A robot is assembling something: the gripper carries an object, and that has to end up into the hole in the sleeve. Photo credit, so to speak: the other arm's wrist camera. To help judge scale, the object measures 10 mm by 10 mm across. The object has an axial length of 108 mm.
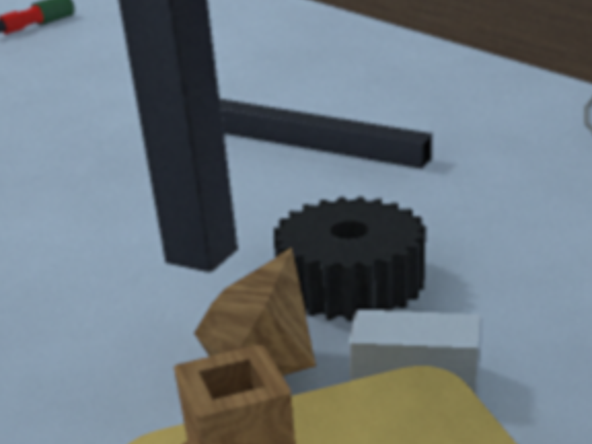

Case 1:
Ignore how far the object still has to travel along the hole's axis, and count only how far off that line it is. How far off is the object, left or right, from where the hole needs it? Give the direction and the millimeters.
2.1 mm left
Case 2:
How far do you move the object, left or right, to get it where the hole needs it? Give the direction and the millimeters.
2.1 mm right
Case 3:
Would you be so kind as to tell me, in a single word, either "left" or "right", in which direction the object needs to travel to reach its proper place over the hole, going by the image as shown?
right
